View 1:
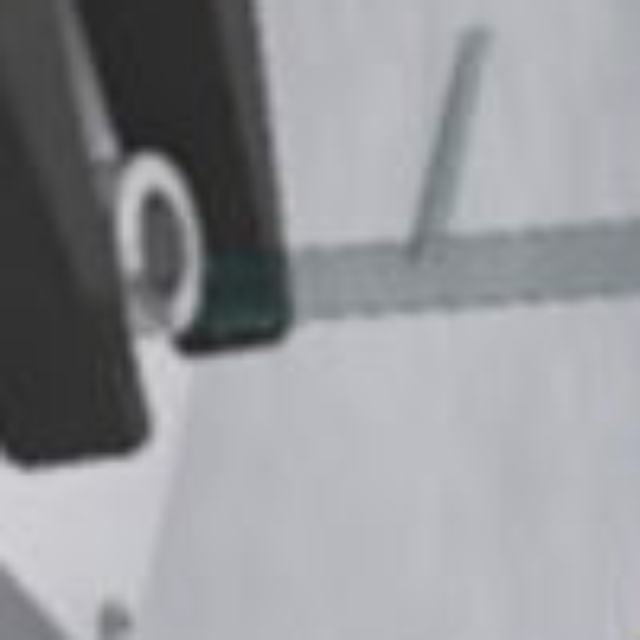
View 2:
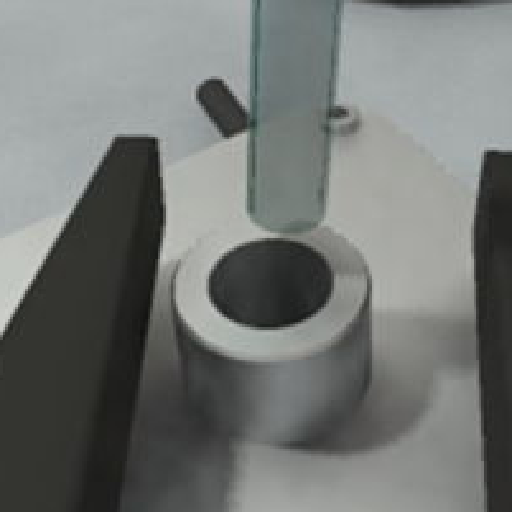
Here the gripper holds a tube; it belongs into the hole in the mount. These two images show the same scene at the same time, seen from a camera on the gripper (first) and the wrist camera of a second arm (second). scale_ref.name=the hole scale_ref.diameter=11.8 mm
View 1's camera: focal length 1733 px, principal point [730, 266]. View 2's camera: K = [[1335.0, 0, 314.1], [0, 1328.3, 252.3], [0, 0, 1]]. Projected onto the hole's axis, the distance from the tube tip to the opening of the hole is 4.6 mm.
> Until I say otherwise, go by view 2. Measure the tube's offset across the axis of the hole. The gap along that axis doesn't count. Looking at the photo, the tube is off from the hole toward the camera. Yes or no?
No
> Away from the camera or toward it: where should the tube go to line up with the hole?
Toward it
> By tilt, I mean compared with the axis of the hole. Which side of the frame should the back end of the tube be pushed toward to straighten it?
Left
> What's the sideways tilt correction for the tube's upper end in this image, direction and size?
Left, 5°
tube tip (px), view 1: [211, 292]
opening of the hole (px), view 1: [162, 243]
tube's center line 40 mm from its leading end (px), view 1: [591, 260]
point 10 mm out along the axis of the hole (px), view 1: [256, 231]
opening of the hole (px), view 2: [270, 282]
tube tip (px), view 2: [286, 207]
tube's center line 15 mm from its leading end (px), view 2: [293, 77]
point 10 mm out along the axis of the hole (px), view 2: [264, 204]
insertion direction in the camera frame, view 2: [0.03, 0.71, 0.71]
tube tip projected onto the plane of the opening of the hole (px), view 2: [288, 242]
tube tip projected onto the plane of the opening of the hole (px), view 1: [169, 297]
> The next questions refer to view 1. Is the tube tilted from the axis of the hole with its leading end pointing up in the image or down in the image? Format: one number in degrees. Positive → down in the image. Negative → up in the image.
-2
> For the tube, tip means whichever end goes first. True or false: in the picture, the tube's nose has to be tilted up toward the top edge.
False
